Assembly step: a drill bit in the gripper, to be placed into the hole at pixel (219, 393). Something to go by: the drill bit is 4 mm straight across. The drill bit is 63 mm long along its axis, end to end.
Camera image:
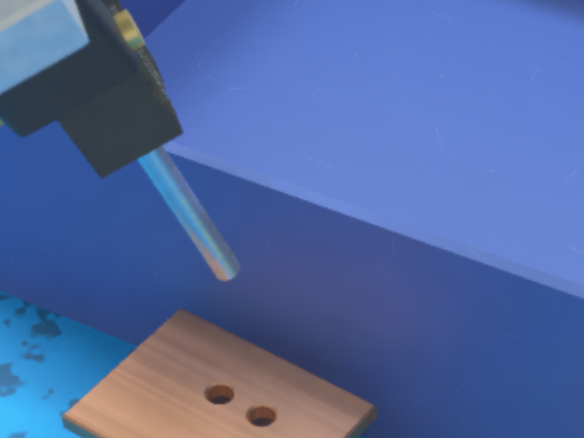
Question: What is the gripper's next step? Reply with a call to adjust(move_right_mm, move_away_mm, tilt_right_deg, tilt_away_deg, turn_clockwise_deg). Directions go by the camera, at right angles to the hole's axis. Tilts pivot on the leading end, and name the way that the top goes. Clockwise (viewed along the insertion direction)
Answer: adjust(-2.7, -3.7, 22, 4, 0)
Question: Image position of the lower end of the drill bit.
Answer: (229, 271)
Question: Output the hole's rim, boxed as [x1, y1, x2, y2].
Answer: [206, 383, 233, 403]
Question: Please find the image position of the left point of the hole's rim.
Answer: (206, 393)
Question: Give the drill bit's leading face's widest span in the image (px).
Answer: 21 px
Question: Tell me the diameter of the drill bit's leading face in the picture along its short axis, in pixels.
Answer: 14 px
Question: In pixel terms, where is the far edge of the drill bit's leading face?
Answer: (228, 264)
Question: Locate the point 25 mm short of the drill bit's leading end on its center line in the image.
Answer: (155, 160)
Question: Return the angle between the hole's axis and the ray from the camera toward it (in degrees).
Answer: 44.1°
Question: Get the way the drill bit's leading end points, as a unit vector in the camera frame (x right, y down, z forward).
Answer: [0.39, 0.54, 0.75]
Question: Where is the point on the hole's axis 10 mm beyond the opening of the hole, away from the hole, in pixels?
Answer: (216, 348)
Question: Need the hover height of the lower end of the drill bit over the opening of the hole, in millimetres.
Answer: 22 mm
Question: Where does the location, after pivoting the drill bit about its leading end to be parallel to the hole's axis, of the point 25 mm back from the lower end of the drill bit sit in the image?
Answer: (221, 138)
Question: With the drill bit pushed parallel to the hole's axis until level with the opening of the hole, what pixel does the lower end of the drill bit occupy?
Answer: (235, 375)
